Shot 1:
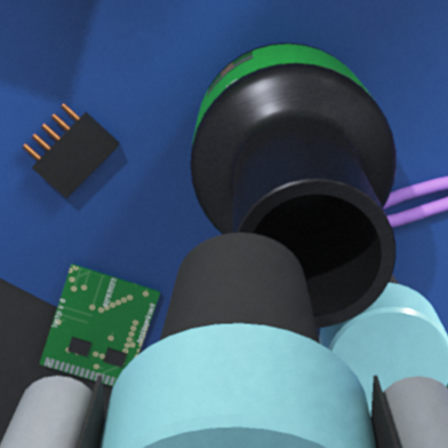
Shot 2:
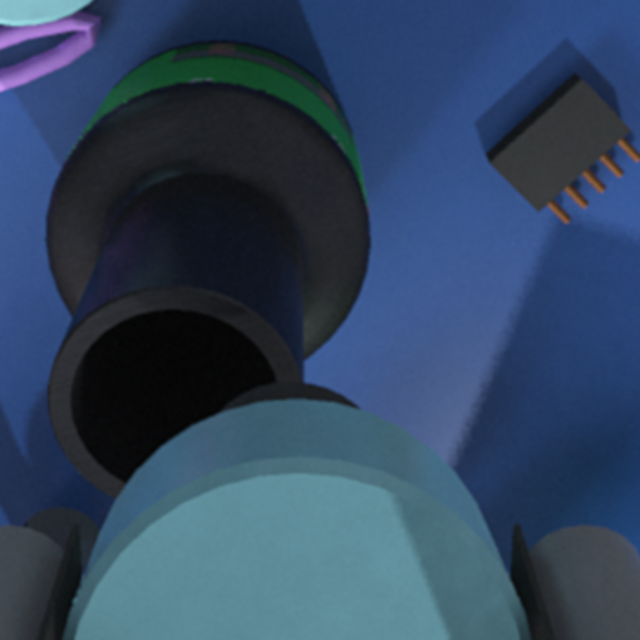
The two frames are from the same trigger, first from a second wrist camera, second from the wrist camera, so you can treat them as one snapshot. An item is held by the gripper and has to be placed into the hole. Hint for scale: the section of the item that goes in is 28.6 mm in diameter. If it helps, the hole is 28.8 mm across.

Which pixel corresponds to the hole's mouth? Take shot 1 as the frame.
(314, 256)
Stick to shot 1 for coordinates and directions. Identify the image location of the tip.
(240, 284)
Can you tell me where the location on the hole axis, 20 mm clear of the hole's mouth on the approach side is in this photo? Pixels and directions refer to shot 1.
(326, 306)
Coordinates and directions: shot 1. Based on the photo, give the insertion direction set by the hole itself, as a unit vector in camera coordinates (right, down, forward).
[0.00, -0.27, 0.96]
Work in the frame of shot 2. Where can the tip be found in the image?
(291, 479)
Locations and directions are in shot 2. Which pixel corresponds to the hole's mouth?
(175, 405)
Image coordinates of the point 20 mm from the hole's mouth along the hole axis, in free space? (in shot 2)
(157, 493)
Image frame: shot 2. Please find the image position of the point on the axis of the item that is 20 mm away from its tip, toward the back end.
(293, 553)
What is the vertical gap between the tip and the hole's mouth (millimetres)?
15
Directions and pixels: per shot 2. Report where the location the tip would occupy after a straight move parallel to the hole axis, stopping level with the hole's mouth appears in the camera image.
(292, 415)
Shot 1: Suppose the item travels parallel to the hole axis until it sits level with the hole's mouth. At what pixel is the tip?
(240, 249)
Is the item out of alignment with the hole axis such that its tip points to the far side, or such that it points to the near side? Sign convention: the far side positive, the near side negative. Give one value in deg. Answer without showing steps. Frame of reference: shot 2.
13
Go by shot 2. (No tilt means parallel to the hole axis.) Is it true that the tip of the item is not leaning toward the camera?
Yes
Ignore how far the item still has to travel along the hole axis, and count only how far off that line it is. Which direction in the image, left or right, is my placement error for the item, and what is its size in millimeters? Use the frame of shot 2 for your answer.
Right, 16 mm
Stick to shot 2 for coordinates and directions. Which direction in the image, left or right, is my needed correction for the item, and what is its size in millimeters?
Left, 16 mm
